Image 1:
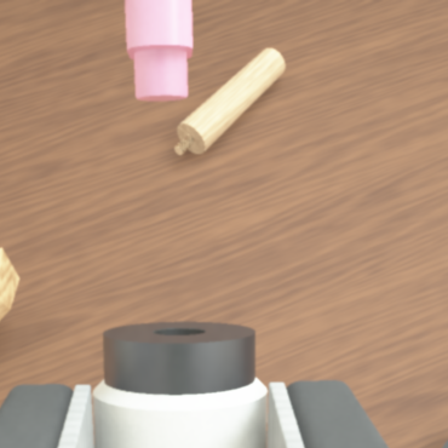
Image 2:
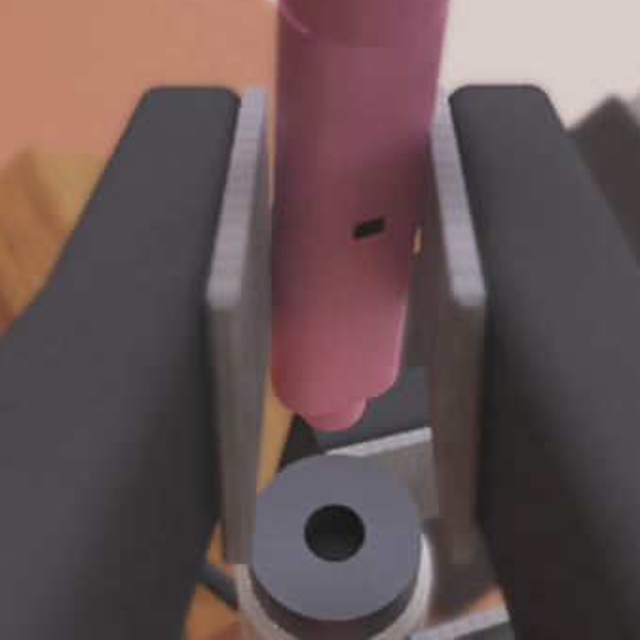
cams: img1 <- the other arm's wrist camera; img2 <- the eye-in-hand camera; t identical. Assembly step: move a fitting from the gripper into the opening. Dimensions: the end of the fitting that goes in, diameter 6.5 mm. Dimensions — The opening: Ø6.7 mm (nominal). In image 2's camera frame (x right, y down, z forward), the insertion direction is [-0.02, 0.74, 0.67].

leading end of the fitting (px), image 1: (161, 98)
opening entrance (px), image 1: (179, 331)
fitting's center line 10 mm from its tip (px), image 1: (158, 12)
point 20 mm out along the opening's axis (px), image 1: (177, 173)
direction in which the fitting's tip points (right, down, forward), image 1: [0.03, 0.98, 0.21]
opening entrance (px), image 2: (334, 532)
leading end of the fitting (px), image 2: (330, 402)
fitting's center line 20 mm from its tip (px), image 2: (341, 269)
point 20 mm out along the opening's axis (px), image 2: (337, 434)
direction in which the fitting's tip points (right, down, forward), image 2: [-0.05, 0.74, 0.67]
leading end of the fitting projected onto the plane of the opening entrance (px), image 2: (327, 552)
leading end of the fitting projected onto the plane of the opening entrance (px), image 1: (165, 330)

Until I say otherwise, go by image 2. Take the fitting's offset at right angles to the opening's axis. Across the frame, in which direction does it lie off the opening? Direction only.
left

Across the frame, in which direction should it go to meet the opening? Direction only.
right

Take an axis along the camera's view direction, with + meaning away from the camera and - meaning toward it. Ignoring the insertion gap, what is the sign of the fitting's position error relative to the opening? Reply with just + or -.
-

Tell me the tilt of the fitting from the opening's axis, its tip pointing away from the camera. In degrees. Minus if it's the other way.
0.2
